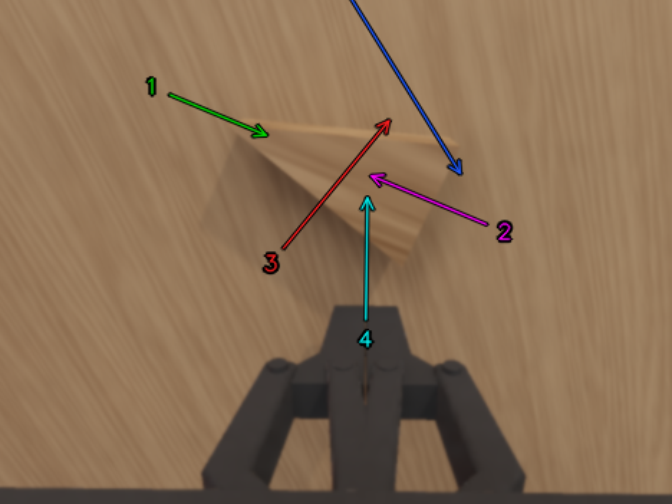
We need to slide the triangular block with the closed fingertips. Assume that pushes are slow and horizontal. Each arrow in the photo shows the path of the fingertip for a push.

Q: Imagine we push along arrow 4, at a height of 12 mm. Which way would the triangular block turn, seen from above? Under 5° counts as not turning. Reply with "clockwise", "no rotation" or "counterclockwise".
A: counterclockwise
